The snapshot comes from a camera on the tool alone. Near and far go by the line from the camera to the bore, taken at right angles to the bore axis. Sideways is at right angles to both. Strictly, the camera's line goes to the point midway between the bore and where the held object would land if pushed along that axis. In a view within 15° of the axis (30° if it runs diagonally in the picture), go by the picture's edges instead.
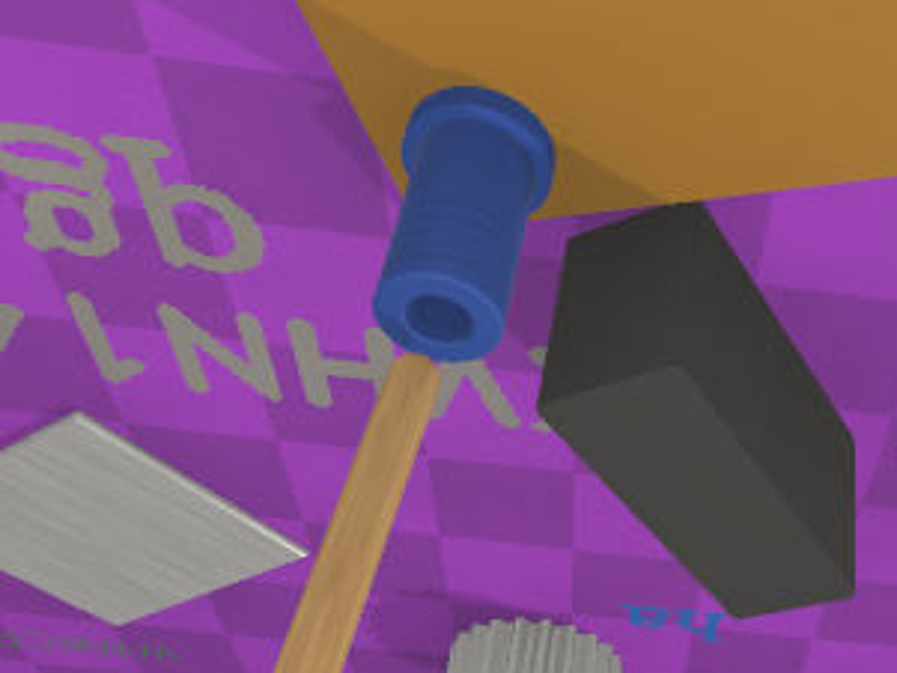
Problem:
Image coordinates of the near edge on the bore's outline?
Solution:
(443, 300)
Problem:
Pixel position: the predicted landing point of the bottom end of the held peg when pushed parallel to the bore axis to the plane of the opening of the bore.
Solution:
(424, 347)
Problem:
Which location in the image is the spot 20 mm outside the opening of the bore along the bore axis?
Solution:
(400, 465)
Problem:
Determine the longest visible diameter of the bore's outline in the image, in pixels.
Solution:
70
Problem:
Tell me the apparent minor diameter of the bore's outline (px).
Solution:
44
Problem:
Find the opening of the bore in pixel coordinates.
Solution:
(437, 321)
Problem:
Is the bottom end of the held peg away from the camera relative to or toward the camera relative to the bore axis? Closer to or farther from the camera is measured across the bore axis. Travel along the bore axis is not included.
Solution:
Away
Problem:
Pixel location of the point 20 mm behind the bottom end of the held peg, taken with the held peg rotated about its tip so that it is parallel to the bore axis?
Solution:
(383, 504)
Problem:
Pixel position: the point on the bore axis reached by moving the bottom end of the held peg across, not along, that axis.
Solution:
(434, 334)
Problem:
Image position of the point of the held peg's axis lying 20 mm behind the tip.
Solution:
(368, 503)
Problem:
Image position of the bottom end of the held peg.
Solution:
(420, 359)
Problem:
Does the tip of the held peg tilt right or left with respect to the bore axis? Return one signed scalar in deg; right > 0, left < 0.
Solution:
4
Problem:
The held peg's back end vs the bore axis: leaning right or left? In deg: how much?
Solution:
4° left
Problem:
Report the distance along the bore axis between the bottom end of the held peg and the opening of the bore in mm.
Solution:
1.9 mm
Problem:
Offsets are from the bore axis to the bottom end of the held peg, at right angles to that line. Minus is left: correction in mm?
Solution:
0.7 mm
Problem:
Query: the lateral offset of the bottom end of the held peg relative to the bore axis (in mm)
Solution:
5.0
